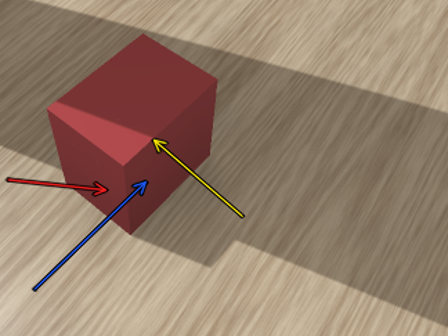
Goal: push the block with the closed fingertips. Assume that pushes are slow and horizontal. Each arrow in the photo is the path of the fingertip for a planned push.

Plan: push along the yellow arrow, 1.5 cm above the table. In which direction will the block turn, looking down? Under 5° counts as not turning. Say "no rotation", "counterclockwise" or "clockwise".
counterclockwise
